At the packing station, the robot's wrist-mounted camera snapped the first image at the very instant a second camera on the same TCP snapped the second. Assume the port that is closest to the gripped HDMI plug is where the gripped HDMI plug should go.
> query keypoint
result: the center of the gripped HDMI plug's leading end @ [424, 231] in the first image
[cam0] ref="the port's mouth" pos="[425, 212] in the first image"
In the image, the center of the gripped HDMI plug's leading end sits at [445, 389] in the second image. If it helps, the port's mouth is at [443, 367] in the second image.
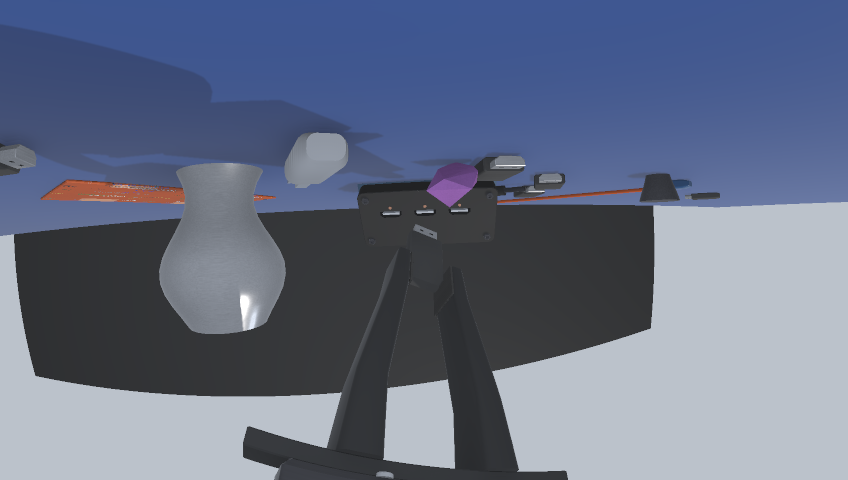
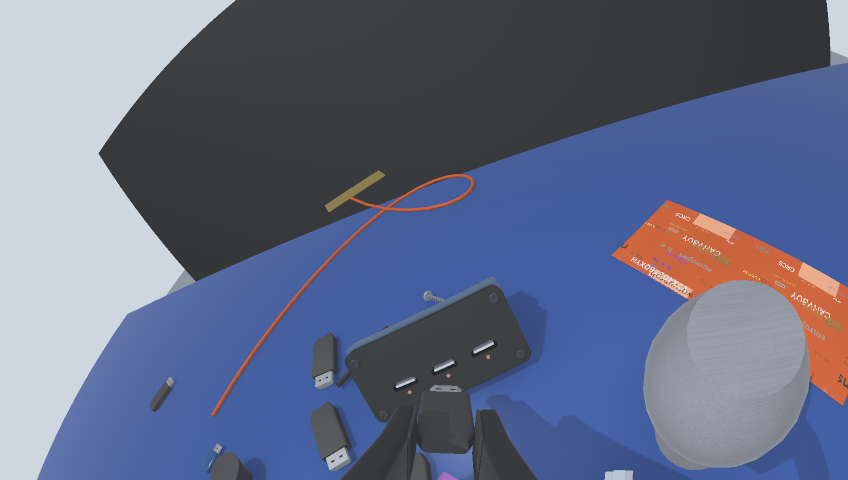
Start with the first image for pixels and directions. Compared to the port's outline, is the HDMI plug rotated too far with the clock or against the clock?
with
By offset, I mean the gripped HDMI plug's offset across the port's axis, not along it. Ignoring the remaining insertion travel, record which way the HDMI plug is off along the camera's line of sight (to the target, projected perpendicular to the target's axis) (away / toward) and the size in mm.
Toward, 2.8 mm
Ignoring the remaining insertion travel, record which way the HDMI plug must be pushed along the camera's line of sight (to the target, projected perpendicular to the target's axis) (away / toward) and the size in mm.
Away, 2.8 mm
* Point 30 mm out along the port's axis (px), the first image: [425, 240]
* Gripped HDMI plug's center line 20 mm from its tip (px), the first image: [424, 251]
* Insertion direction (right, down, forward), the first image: [0.00, -0.61, 0.80]
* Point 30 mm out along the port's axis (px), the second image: [442, 389]
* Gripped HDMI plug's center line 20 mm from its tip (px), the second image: [445, 410]
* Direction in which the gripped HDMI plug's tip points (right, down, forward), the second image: [0.06, 0.00, 1.00]
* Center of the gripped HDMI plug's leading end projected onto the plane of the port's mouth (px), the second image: [446, 371]
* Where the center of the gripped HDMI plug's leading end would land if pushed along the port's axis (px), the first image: [424, 209]
